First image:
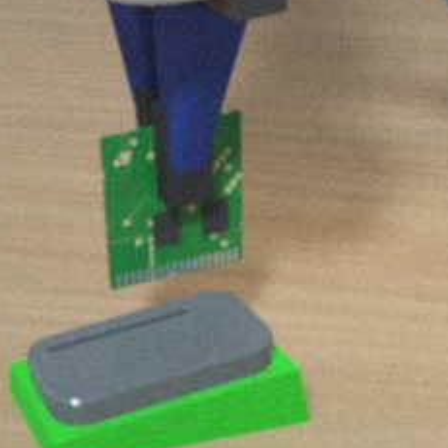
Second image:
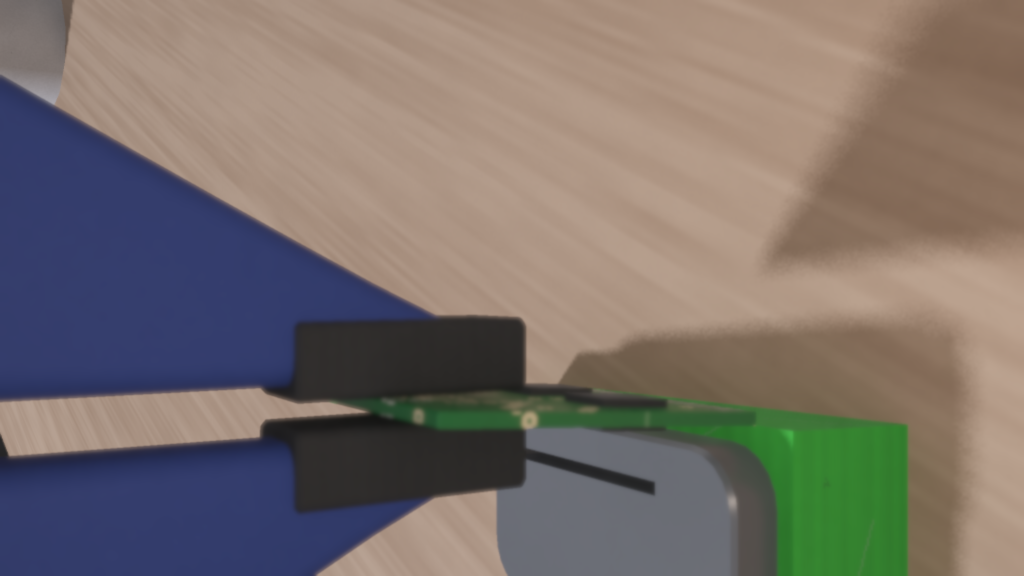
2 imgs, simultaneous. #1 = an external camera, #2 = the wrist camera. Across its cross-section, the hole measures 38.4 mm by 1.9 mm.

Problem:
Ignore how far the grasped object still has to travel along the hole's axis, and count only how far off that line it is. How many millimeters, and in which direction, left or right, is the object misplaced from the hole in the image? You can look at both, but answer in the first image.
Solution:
16.3 mm, right
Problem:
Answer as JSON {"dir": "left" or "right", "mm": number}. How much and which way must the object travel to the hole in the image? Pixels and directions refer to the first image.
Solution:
{"dir": "left", "mm": 16.3}
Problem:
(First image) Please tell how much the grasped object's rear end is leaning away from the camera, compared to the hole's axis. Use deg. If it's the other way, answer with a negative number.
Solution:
5
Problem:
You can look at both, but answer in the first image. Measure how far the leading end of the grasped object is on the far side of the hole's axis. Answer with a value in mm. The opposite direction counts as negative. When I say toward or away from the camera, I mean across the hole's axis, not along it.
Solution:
19.6
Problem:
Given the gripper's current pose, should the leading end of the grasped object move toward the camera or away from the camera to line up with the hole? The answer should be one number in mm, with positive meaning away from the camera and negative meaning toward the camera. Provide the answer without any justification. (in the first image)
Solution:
-19.6
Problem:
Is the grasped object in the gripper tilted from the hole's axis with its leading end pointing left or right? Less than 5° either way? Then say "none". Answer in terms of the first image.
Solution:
none
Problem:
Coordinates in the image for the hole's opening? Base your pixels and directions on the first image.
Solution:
x=118, y=330
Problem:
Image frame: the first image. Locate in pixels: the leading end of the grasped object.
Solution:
x=177, y=273
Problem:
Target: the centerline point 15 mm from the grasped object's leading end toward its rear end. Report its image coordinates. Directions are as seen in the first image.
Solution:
x=174, y=222
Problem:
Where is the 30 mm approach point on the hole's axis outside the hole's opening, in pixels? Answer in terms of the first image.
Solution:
x=109, y=227
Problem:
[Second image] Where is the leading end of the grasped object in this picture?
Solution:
x=648, y=402
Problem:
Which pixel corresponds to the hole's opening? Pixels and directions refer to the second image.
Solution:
x=575, y=467
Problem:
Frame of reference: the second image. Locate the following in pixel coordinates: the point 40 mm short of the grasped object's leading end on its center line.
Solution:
x=372, y=400
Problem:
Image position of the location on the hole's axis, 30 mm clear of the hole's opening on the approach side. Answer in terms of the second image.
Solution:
x=395, y=487
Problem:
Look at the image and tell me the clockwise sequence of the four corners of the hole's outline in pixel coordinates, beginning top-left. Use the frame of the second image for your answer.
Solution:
x=511, y=444, x=655, y=481, x=655, y=495, x=511, y=455
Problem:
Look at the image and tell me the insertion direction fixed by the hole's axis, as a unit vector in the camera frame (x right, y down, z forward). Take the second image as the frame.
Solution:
[0.86, 0.00, 0.51]
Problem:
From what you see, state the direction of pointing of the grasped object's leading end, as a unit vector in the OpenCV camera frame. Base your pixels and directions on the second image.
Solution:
[0.83, 0.07, 0.55]
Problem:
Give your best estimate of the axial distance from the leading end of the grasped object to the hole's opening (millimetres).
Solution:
3.6 mm
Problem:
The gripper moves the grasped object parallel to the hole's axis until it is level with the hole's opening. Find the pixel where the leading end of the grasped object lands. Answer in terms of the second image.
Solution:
x=669, y=401
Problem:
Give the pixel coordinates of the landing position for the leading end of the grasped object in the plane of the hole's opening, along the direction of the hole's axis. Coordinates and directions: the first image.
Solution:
x=177, y=285
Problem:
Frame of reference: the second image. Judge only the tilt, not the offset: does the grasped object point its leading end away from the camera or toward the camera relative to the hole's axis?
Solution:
away
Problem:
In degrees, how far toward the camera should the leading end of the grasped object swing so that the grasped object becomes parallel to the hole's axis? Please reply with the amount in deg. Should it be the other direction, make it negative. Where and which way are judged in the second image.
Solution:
3
